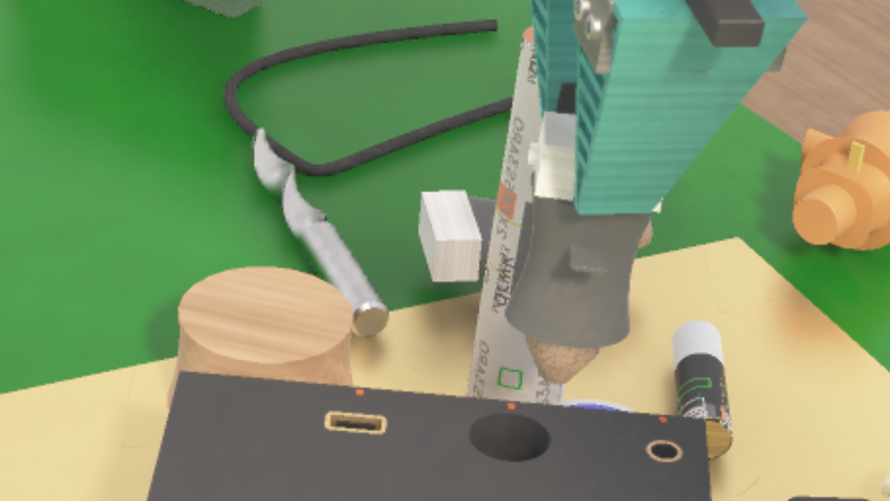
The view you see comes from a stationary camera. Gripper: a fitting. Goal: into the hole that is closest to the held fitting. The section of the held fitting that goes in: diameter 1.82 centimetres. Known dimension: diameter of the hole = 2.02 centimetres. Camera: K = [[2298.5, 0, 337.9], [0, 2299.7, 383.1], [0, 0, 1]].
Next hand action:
Swing the fitting's top 4° left and 3° farther from the camera, pivoting on its lower end. Shift the fitting 9.3 mm left and 8.3 mm closer to the camera. Then guide it straight in.

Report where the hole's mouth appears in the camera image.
(509, 436)

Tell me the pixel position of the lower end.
(555, 374)

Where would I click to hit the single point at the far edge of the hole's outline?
(512, 413)

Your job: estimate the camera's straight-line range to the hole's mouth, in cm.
56.7 cm

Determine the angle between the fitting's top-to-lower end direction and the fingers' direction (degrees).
0°

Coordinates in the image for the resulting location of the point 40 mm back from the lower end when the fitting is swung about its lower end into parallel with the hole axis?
(573, 234)

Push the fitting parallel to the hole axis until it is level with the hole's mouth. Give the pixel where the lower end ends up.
(549, 422)

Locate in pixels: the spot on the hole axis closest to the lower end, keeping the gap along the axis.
(515, 389)
